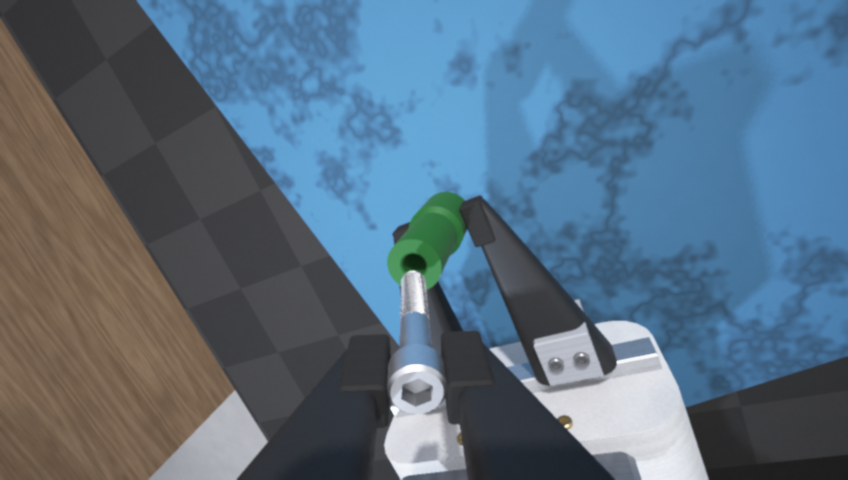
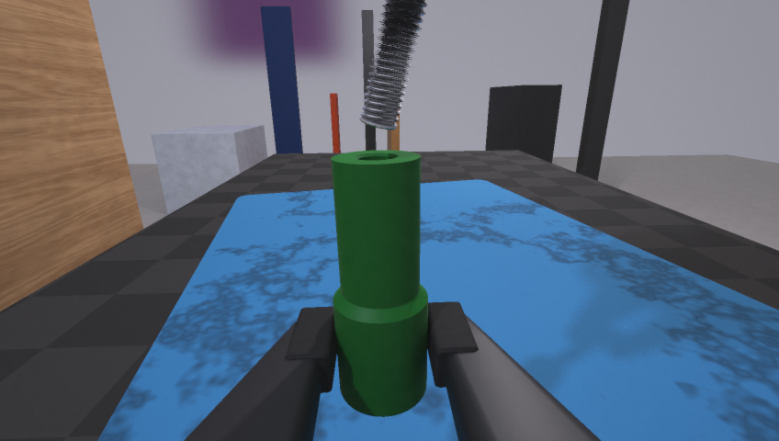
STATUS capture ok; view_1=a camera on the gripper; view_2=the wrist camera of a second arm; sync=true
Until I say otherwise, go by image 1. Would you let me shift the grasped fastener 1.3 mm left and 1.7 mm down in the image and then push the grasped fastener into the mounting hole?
No. That move goes the wrong way. Tilt the grasped fastener's back end 16° left, pivoting on its tip. Move the grasped fastener 1.3 mm left and 1.7 mm up in the image. Then push it straight in.
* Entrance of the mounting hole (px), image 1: (413, 265)
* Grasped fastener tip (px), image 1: (413, 281)
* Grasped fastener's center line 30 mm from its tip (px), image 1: (415, 358)
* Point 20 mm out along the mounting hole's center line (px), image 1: (388, 304)
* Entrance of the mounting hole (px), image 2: (375, 156)
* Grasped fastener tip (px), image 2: (377, 124)
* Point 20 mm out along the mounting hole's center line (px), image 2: (371, 17)
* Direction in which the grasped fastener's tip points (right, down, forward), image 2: [-0.24, 0.88, 0.40]
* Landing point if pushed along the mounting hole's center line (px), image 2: (378, 158)
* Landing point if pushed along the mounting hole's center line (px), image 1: (418, 272)

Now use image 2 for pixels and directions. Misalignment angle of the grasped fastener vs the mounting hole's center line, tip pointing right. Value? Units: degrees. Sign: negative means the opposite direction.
-15

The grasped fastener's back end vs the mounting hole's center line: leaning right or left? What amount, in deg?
Right, 15°
